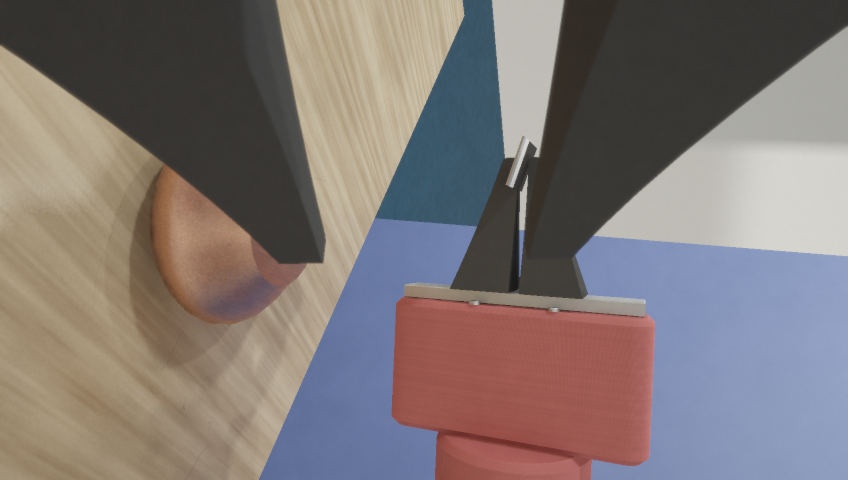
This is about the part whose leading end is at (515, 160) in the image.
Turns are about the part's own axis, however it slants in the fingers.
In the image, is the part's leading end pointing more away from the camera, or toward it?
Toward
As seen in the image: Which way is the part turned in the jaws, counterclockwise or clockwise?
Clockwise
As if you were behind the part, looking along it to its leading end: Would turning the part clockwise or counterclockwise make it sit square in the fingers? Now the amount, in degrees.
17° clockwise
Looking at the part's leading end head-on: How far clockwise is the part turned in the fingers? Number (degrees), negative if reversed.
+17
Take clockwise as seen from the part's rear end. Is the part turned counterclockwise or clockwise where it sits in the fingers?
Counterclockwise
